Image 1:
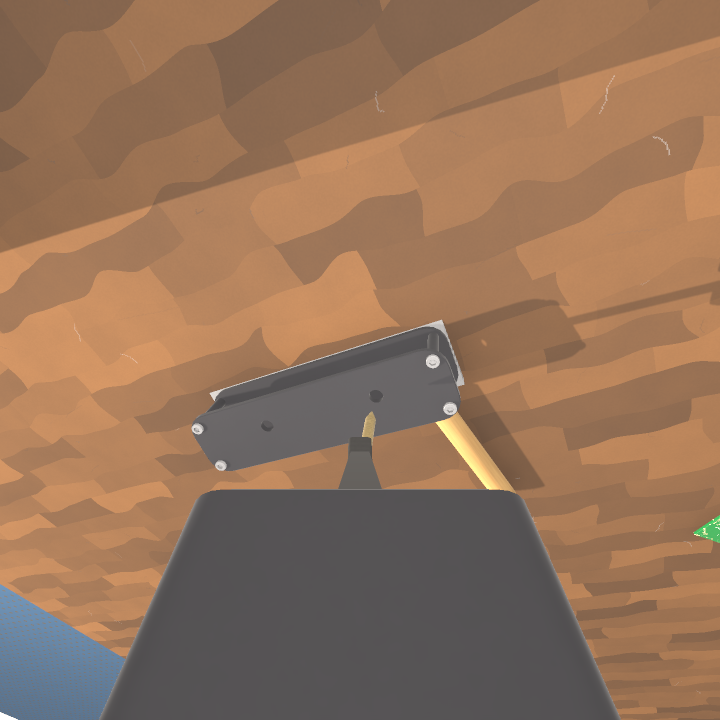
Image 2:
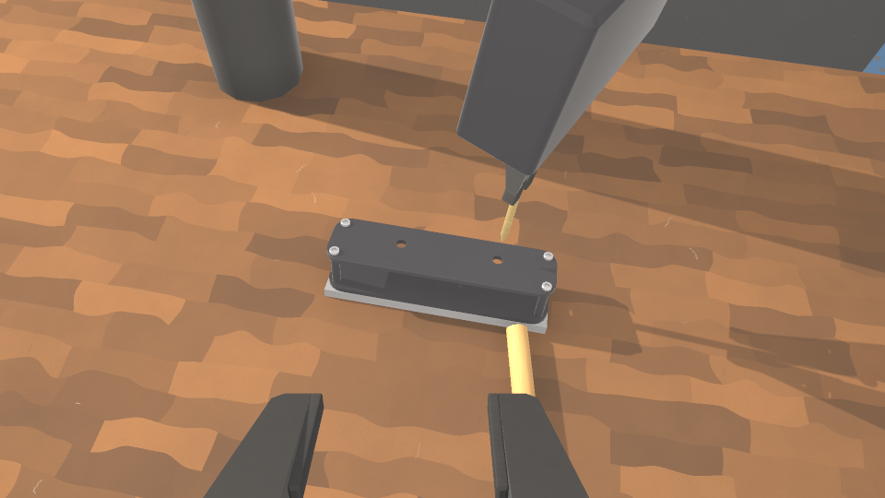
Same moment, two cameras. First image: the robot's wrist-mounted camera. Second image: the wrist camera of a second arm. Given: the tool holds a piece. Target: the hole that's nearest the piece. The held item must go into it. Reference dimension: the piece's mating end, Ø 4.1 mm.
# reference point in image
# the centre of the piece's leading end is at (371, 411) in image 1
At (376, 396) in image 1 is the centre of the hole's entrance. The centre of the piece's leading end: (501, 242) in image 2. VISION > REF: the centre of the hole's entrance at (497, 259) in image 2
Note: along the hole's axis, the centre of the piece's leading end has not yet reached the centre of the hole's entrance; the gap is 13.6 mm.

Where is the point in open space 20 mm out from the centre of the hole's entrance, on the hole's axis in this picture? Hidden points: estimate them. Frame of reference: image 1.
(369, 422)
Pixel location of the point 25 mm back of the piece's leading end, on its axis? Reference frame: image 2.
(512, 208)
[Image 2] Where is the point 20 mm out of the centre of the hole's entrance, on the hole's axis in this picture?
(502, 234)
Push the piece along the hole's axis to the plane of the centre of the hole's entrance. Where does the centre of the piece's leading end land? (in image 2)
(498, 259)
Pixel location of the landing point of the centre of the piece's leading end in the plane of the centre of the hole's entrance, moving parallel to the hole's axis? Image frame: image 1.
(376, 394)
